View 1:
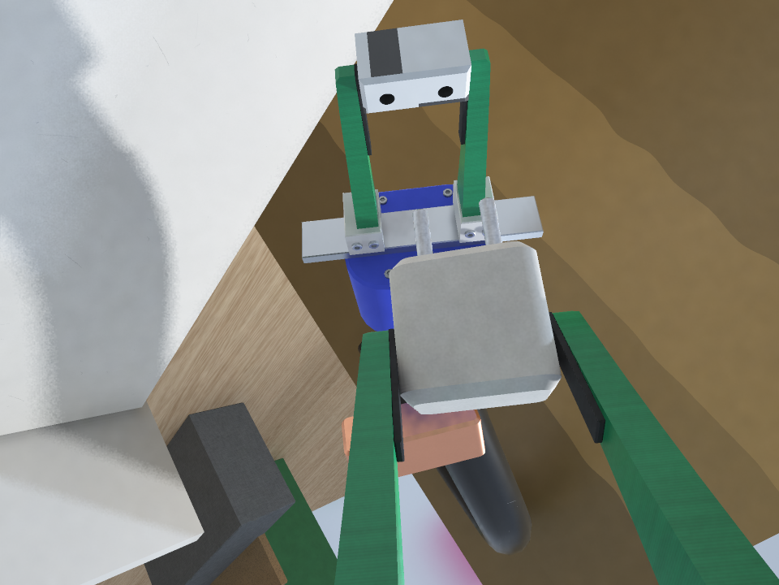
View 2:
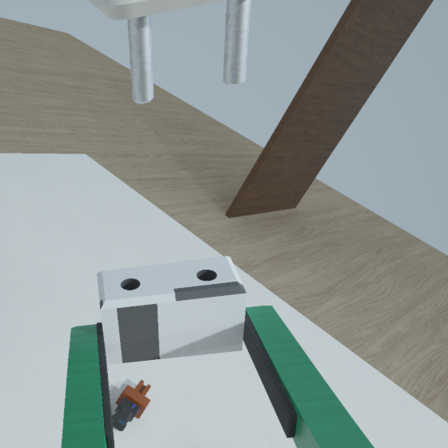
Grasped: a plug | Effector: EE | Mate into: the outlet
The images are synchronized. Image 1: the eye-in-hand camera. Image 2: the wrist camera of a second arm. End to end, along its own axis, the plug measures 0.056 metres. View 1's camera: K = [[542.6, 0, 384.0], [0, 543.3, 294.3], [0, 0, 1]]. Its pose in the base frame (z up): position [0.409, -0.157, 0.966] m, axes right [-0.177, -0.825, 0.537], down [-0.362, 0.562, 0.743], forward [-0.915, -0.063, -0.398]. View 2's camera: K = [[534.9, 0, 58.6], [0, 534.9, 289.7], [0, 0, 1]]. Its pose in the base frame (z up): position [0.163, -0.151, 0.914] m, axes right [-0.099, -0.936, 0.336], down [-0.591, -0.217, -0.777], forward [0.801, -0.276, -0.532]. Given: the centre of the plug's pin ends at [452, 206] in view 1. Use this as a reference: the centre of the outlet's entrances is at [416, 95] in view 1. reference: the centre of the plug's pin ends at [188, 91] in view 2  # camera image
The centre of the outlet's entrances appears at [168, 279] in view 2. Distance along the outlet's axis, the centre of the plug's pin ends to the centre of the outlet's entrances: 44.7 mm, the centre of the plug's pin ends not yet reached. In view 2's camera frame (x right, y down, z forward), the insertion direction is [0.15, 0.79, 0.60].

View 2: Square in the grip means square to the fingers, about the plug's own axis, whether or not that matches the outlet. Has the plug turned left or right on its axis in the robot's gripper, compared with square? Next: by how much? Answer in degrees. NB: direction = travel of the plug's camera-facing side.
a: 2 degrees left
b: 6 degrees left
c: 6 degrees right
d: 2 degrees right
c
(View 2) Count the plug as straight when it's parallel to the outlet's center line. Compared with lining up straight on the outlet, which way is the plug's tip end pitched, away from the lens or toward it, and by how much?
Away from the lens, 2°
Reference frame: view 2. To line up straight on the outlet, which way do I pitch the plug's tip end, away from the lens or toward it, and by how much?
Toward the lens, 2°
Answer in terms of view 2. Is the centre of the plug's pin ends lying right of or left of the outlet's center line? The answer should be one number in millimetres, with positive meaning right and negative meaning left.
5.1
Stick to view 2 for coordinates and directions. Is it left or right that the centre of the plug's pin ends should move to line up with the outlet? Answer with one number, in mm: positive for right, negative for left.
-5.1
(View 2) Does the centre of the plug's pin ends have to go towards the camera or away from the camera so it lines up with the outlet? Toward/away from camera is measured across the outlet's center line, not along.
towards
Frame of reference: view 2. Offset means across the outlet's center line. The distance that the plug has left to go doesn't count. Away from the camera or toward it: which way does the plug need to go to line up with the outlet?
toward
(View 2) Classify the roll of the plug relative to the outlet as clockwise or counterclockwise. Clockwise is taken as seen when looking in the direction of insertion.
counterclockwise
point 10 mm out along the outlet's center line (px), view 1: [419, 120]
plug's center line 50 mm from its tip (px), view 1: [478, 379]
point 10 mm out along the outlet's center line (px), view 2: [167, 246]
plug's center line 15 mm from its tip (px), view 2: [188, 12]
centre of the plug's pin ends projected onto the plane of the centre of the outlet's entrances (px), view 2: [188, 268]
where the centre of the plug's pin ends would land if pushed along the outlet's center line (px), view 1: [434, 84]
